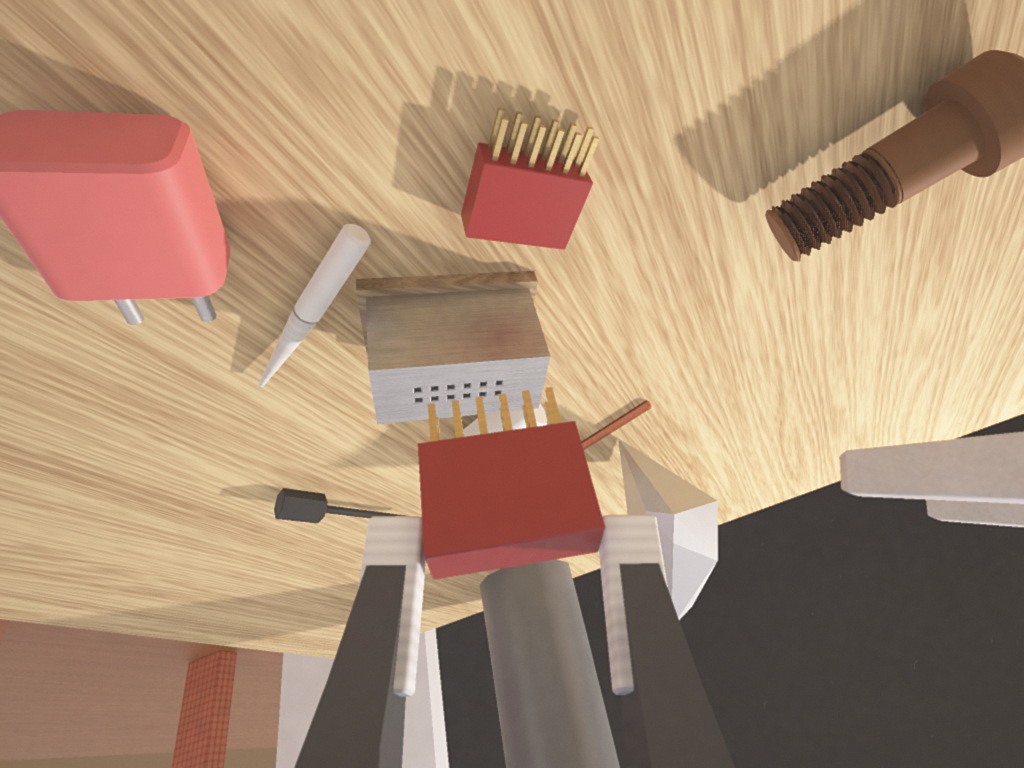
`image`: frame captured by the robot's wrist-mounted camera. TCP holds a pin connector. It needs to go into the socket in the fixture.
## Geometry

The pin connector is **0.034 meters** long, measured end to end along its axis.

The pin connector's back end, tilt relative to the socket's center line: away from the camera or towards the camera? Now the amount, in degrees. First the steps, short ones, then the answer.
Leading end at [491, 404]
30 mm back along its center line: [513, 534]
If it were straight, that would be at [518, 534]
The difference has a component of 0.8 px towards the camera
At about 2.11 px/mm, that's 0.8 / 2.11 = 0.4 mm
Its back end leans asin(0.4 / 30) = 1° that way, so its leading end points away from the camera
Final answer: 1 deg towards
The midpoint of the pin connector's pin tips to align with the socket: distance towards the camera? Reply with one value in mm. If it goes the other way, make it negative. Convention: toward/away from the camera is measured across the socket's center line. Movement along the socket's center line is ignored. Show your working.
Leading end at [491, 404], socket at [458, 391]
Gap along the axis ≈ 34.4 mm
Pushed straight in, it lands at [469, 298]
Its miss has a component of 89.6 px towards the camera
Scale that way ≈ 2.34 px/mm
Offset = 89.6 / 2.34 = 38.3 mm
Final answer: -38.3
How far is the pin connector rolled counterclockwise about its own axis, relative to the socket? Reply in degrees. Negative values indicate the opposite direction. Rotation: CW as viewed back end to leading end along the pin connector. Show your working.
Across its leading end, its midline runs from [429, 413] to [551, 396]
Matched to the socket, that would run from [429, 408] to [550, 400]
So it's rolled about 7° counterclockwise
Final answer: +7
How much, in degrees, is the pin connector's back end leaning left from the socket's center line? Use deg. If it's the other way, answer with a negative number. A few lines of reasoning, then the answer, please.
Leading end at [491, 404]
30 mm back along its center line: [513, 534]
If it were straight, that would be at [518, 534]
The difference has a component of 5.2 px left
At about 5.44 px/mm, that's 5.2 / 5.44 = 1.0 mm
Its back end leans asin(1.0 / 30) = 2° that way, so its leading end points right
Final answer: +2
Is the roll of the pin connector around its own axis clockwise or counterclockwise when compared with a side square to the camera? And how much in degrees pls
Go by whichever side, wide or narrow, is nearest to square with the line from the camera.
3 deg clockwise
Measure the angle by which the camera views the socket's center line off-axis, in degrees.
52
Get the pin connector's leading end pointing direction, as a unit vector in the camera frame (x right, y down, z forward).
[-0.16, -0.77, 0.62]
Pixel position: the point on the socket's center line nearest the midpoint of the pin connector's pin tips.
[475, 490]
